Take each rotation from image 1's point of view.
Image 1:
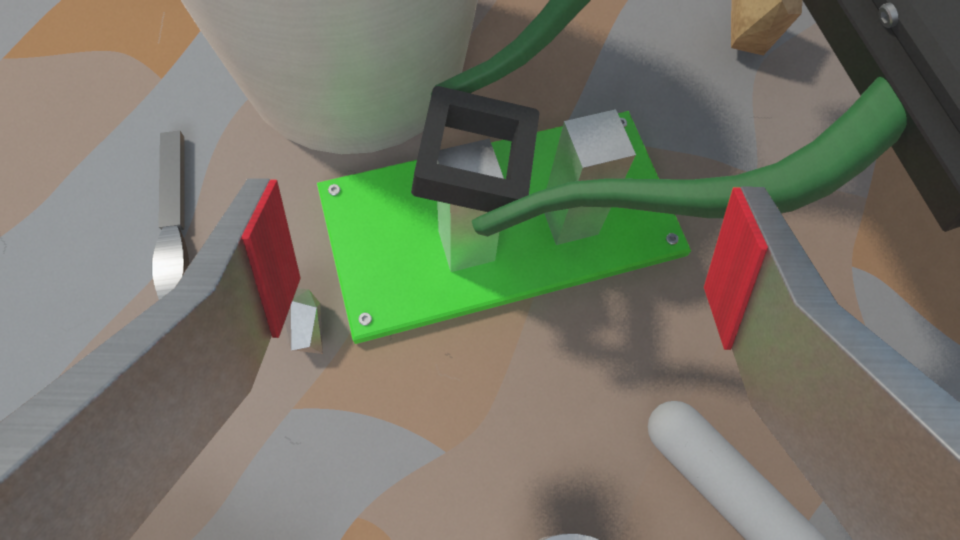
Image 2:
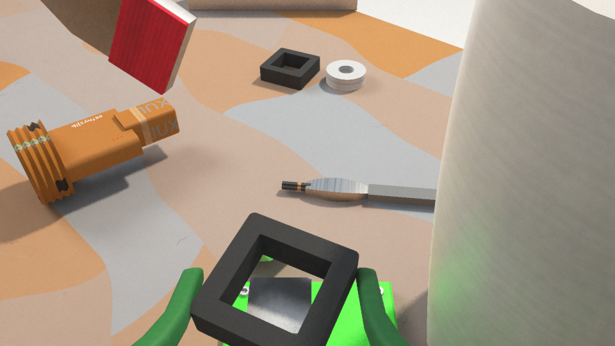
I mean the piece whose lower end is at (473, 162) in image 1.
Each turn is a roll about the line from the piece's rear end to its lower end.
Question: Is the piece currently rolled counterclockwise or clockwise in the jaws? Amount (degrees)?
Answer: Clockwise, 25 degrees

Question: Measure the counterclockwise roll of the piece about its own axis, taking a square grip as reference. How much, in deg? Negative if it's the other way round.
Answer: -25
